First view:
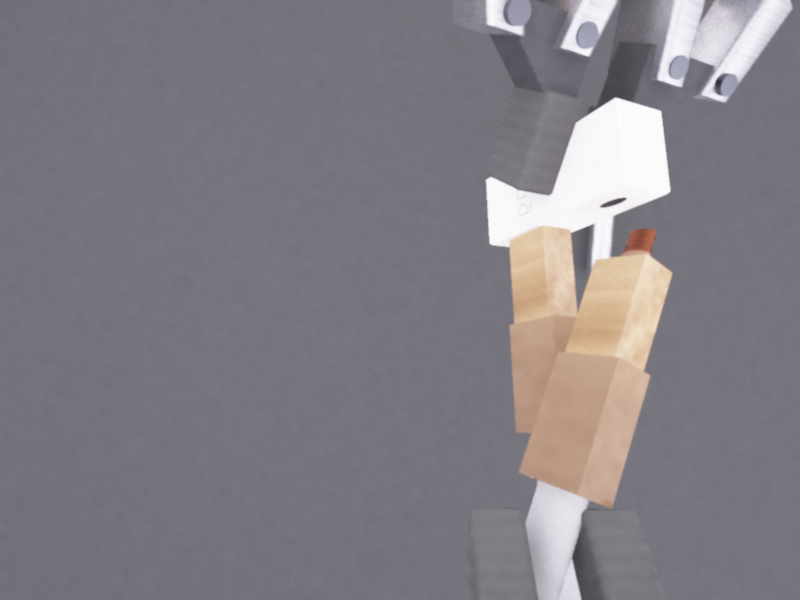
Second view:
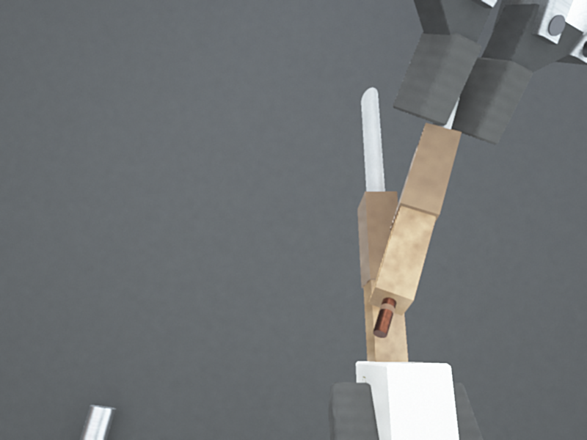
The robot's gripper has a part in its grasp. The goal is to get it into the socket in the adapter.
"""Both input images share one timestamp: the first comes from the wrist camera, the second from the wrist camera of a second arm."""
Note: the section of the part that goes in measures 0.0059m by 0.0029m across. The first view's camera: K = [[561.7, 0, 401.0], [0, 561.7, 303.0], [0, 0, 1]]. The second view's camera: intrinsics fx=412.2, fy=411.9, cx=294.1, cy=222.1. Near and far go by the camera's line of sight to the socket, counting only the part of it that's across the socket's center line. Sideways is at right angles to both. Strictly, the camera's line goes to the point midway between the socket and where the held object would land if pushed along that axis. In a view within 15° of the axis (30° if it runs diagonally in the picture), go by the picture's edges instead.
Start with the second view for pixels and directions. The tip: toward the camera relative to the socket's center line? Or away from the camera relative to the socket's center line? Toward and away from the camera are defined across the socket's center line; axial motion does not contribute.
toward
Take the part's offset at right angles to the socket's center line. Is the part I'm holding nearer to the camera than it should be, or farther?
It's nearer than it should be.
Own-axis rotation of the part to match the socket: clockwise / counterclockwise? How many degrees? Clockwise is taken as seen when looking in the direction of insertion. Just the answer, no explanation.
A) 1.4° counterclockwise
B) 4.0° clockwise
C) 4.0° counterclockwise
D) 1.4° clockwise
C
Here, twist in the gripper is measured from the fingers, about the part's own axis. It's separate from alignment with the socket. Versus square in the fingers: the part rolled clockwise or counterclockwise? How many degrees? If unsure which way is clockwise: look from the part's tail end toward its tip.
clockwise, 31.8°
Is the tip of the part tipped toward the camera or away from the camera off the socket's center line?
toward
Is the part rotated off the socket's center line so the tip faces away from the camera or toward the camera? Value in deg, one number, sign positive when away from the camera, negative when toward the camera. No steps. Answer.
-13.0
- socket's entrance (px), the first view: (613, 202)
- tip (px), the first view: (642, 232)
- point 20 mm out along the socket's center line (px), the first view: (623, 306)
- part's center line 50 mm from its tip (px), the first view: (563, 489)
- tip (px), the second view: (379, 334)
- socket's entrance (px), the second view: (409, 363)
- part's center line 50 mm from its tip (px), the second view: (435, 146)
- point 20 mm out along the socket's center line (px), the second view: (401, 265)
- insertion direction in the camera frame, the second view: [0.00, 0.95, -0.31]
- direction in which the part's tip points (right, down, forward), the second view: [-0.37, 0.83, -0.41]
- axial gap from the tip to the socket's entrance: 5.5 mm
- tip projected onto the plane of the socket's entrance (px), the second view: (381, 363)
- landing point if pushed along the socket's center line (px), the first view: (639, 204)
